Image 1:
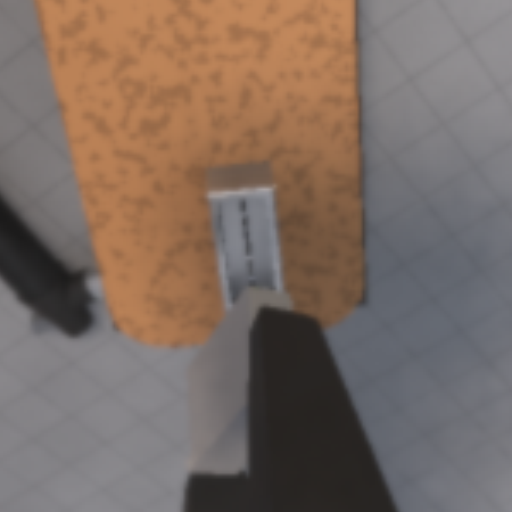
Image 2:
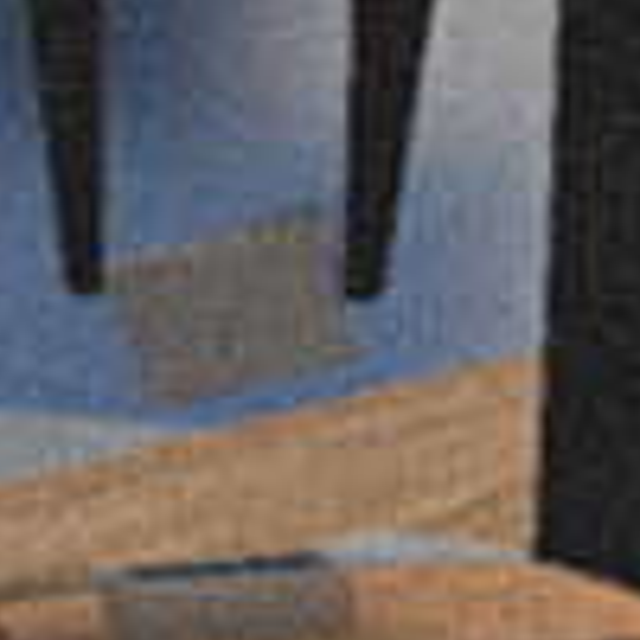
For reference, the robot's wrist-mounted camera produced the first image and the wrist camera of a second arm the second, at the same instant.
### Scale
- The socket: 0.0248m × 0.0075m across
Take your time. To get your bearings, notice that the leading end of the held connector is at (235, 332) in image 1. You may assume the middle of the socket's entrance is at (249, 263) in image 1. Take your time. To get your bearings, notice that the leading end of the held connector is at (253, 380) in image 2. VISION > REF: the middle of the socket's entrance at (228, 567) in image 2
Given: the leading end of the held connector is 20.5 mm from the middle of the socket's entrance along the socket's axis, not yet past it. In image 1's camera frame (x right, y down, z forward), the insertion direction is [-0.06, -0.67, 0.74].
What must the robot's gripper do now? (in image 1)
Tilt the held connector's back end 18 degrees closer to the camera, pivoting on its leading end. Twist it 27 degrees counterclockwise, as seen from its back end. Move the held connector 0.28 cm right and 0.39 cm farther from the camera. Then push it straight in.
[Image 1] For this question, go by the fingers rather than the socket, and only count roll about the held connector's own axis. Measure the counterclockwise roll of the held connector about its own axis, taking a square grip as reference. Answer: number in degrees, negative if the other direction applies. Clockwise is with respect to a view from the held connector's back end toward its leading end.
-2
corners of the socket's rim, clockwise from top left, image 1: (216, 201), (266, 196), (279, 319), (234, 324)
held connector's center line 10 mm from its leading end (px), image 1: (240, 395)
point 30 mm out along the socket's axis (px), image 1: (260, 397)
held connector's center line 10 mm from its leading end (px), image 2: (229, 294)
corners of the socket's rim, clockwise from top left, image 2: (113, 569), (311, 552), (341, 565), (138, 582)
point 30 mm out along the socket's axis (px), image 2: (230, 296)
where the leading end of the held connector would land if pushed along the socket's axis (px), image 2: (251, 559)
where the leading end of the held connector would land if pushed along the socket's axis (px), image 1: (230, 244)
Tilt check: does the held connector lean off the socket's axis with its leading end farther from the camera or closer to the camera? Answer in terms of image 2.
farther
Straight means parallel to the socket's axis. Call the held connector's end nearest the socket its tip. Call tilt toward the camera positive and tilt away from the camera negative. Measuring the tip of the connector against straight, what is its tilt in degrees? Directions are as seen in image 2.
-8°
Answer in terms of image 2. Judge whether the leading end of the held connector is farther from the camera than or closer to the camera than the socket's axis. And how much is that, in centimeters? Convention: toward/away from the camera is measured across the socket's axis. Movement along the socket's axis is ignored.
0.41 cm farther
